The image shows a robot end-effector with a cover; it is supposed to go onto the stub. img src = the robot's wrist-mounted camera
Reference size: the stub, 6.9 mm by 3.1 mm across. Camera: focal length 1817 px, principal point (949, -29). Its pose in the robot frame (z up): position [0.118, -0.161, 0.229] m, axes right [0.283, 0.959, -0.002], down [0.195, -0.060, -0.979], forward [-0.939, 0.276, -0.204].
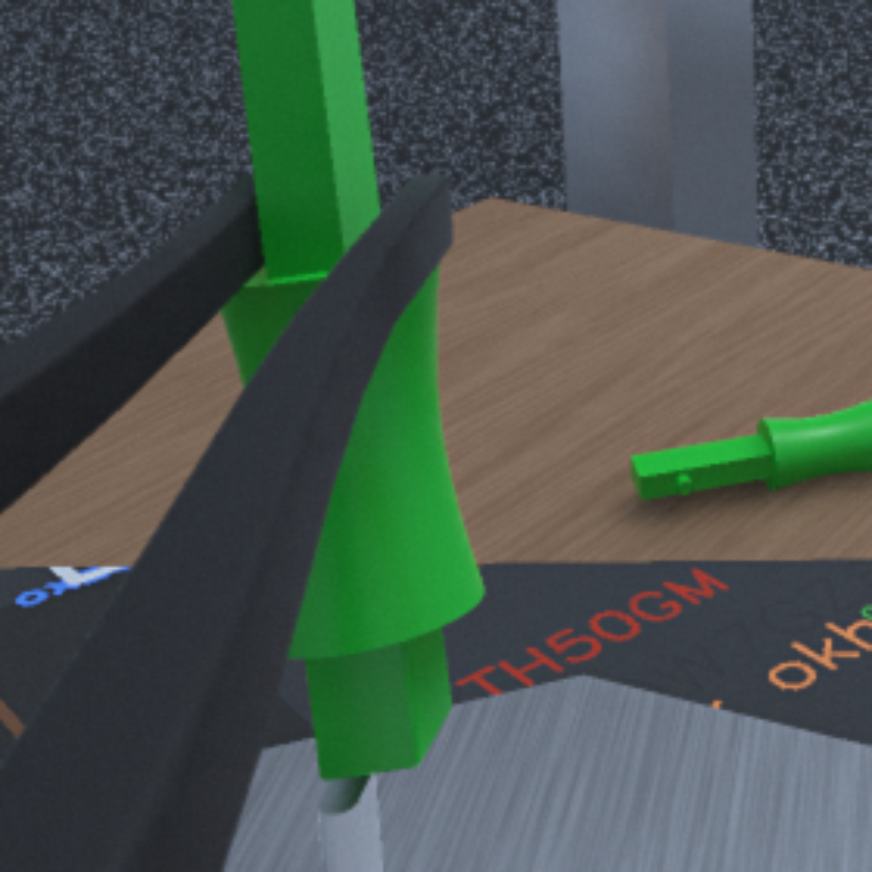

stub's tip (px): (346, 785)
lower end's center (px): (389, 745)
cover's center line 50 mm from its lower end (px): (308, 108)
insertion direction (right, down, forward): [0.00, 0.98, 0.20]
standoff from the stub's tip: 0.2 cm
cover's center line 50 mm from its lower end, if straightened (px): (343, 128)
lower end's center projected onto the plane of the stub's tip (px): (390, 764)
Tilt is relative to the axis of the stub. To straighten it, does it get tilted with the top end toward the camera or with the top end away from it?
Top toward
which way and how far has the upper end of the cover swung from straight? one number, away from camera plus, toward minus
+14°
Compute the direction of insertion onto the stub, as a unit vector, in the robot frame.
[0.00, 0.00, -1.00]
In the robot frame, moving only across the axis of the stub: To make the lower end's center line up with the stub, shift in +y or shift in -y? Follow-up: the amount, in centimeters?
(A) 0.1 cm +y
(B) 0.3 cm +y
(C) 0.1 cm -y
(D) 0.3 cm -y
D
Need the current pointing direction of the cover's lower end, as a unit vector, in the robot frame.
[0.24, 0.06, -0.97]
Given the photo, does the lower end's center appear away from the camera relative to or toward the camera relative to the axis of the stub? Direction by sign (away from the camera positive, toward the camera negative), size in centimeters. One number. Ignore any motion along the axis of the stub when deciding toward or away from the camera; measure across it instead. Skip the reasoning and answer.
0.1
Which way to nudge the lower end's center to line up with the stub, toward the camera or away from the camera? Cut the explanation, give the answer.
toward
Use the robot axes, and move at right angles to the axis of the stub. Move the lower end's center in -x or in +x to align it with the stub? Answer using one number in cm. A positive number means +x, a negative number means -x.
0.2
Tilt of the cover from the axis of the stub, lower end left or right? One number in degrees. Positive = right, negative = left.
3
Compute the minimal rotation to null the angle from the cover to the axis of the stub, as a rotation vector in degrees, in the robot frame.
[-4, 14, 0]
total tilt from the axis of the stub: 14 degrees
